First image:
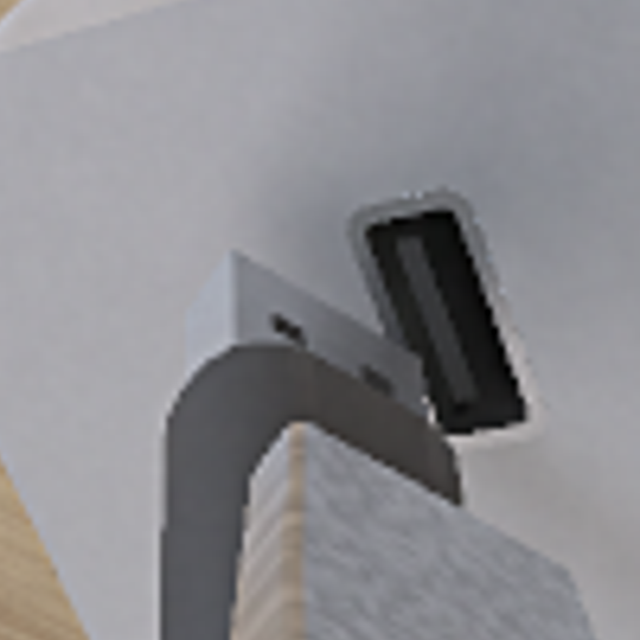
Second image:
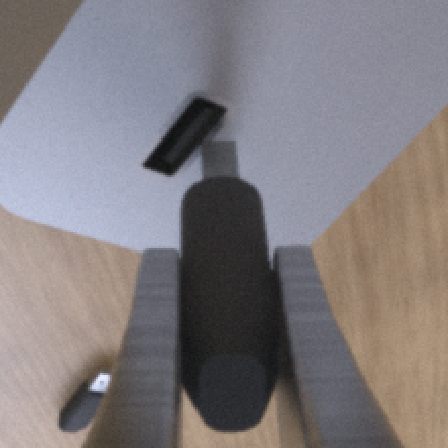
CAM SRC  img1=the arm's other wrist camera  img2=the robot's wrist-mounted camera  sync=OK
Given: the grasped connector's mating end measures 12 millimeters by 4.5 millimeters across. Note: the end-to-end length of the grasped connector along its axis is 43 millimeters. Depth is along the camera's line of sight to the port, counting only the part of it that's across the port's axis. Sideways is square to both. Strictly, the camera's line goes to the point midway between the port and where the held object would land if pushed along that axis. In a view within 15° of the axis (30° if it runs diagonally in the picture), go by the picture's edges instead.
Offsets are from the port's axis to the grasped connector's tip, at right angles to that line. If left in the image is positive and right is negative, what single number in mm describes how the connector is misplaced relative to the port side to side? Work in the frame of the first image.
+6 mm

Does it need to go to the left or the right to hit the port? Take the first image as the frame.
right

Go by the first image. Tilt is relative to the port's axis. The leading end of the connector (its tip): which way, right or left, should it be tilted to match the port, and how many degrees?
Right, 17°

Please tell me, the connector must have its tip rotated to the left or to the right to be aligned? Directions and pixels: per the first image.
To the right.

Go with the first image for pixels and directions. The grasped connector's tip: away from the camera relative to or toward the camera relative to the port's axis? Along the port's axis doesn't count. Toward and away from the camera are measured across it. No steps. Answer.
away

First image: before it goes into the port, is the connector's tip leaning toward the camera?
no

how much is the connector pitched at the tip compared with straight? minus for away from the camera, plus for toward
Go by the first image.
-12°

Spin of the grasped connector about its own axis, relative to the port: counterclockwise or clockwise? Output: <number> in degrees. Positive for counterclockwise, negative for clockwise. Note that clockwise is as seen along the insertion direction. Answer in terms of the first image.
35
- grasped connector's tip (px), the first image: x=305, y=335
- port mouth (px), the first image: x=448, y=325
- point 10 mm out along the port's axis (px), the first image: x=391, y=423
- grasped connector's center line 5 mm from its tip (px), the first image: x=308, y=382
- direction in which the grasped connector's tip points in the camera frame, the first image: [-0.03, -0.63, 0.77]
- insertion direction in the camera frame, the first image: [0.32, -0.63, 0.71]
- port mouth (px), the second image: x=183, y=137
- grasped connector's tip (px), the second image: x=218, y=181
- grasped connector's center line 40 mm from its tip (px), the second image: x=231, y=375
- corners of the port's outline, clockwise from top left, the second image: x=196, y=94, x=229, y=108, x=172, y=177, x=139, y=166
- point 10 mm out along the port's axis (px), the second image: x=203, y=191
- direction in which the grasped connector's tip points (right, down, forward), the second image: [-0.03, -0.63, 0.77]
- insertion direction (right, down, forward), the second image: [-0.26, -0.80, 0.54]
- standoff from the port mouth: 3 mm
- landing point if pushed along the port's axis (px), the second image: x=212, y=165
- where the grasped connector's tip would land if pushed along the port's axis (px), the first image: x=323, y=307

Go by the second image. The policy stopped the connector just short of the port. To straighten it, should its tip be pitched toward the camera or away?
Its tip should be pitched toward the camera.

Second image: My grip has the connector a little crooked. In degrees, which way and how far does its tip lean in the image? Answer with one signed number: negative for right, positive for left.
-8°
